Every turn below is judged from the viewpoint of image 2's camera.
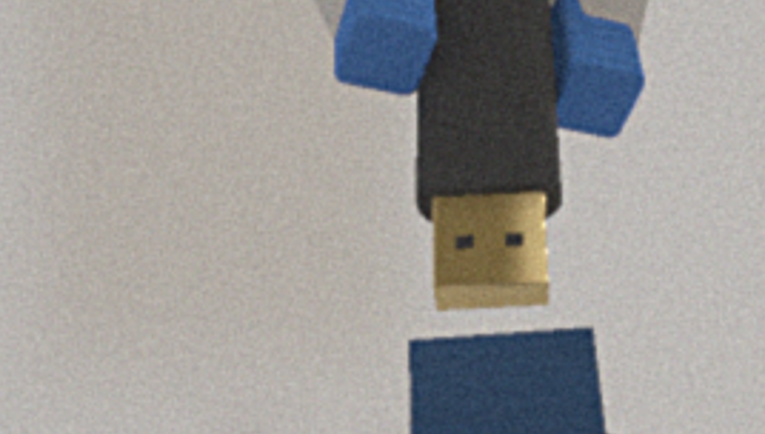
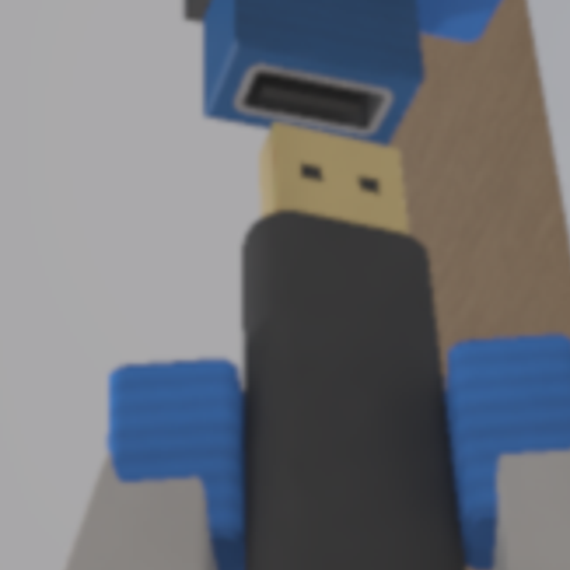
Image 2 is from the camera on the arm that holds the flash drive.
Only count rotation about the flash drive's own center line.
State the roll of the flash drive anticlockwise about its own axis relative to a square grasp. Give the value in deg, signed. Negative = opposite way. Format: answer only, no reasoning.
-22
